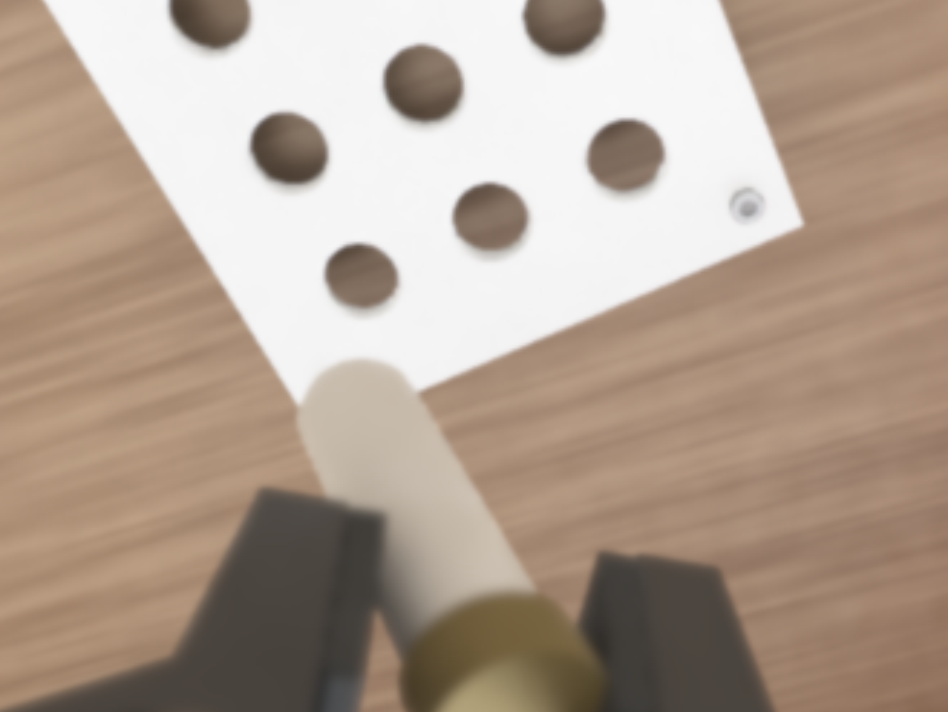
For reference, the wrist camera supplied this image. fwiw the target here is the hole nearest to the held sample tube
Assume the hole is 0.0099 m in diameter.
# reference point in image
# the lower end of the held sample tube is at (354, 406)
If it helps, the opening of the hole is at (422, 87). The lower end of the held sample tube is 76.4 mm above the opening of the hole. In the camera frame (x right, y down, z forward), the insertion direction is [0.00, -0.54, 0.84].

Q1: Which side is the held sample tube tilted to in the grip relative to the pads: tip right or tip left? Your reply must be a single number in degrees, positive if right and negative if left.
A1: -20
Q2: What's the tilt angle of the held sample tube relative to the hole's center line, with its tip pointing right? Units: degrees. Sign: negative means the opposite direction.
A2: -20
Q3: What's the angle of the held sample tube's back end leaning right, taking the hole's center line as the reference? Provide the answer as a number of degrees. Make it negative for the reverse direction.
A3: 20
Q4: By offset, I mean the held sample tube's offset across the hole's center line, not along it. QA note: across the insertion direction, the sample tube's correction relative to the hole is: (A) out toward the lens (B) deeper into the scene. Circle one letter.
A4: A
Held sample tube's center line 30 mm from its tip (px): (482, 652)
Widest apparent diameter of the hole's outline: 84 px
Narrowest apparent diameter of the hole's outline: 81 px
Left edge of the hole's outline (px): (381, 78)
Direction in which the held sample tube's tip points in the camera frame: [-0.34, -0.55, 0.76]
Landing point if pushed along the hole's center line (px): (411, 107)
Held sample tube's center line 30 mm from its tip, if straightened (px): (308, 651)
